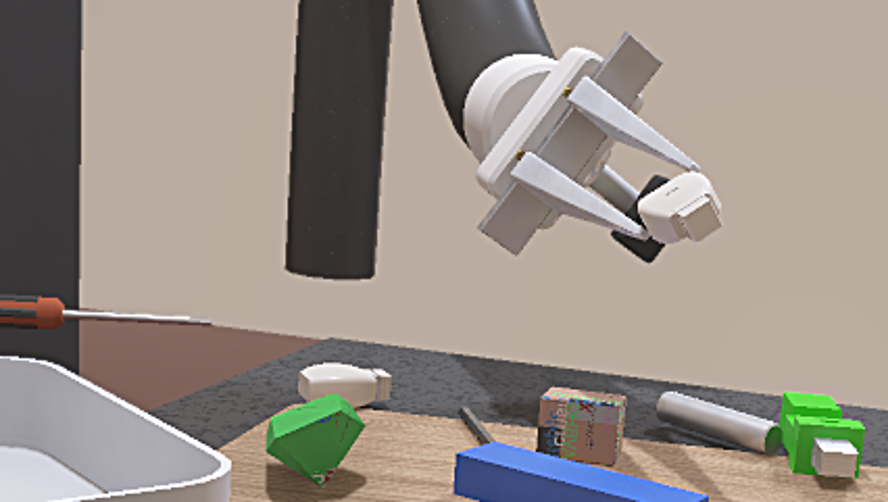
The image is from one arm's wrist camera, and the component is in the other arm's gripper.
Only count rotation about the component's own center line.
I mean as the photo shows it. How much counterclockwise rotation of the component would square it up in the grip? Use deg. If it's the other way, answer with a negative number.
22
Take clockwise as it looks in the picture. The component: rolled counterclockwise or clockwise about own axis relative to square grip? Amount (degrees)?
clockwise, 22°
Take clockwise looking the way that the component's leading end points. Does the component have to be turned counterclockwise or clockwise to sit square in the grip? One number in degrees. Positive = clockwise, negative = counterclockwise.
22
